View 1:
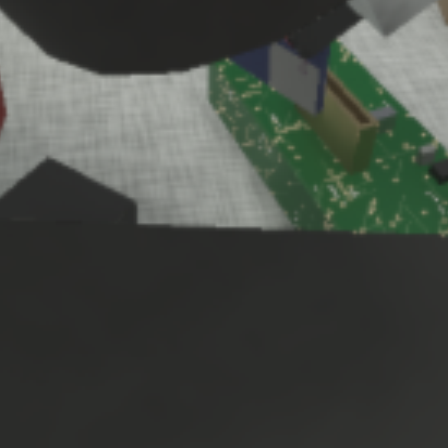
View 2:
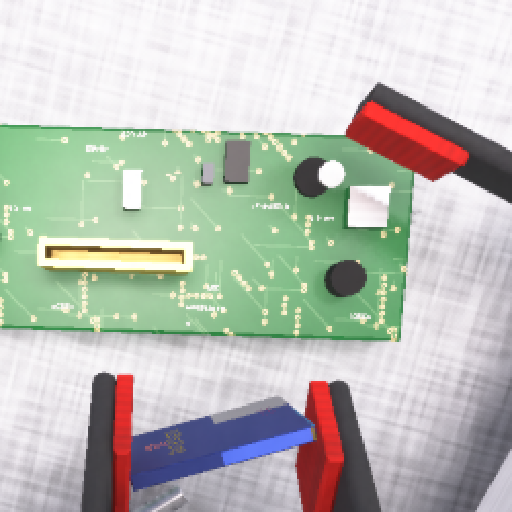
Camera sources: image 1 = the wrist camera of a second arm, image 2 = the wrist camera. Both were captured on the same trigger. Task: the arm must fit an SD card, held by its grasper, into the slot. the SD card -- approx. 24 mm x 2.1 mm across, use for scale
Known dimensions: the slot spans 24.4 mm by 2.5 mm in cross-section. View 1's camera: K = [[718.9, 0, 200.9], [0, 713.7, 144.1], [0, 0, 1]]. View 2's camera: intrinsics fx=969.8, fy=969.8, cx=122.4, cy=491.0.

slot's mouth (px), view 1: (337, 90)
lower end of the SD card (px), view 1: (269, 81)
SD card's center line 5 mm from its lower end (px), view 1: (270, 59)
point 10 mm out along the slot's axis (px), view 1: (343, 54)
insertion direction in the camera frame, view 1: [-0.01, 0.74, 0.68]
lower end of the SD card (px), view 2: (205, 422)
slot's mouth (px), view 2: (115, 254)
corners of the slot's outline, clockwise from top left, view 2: (45, 244), (185, 249), (184, 263), (45, 259)
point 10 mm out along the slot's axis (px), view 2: (114, 249)
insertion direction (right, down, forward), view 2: [0.01, -0.17, 0.99]
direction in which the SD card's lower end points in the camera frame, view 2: [0.01, -0.21, 0.98]
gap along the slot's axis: 21.3 mm
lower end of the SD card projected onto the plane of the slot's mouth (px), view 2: (197, 411)
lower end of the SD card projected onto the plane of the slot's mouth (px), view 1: (261, 166)
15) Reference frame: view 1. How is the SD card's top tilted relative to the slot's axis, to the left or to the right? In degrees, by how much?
2 degrees left
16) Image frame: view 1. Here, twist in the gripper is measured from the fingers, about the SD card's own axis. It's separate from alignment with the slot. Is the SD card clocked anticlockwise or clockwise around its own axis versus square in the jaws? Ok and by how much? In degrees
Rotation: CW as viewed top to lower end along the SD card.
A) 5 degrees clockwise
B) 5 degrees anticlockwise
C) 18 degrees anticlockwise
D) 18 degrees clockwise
C
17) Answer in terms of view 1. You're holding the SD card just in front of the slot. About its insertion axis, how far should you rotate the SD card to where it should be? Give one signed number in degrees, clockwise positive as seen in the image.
+18°
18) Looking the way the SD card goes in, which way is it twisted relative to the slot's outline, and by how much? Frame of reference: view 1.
Counterclockwise, 18°
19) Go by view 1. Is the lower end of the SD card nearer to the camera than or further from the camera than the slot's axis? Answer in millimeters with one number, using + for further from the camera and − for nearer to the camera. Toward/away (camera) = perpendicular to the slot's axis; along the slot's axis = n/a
-27.9
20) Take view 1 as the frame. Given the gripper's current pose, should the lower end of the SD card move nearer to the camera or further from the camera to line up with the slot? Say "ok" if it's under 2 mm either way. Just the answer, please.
further
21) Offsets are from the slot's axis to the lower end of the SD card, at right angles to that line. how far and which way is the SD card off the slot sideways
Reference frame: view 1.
13.6 mm left
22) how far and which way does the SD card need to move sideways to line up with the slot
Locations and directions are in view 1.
13.6 mm right
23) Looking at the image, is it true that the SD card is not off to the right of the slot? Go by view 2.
No
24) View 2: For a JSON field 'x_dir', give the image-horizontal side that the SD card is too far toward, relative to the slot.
right
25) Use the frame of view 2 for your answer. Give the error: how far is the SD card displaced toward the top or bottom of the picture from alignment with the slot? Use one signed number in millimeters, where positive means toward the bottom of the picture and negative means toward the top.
+27.4 mm
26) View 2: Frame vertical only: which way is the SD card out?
Toward the bottom
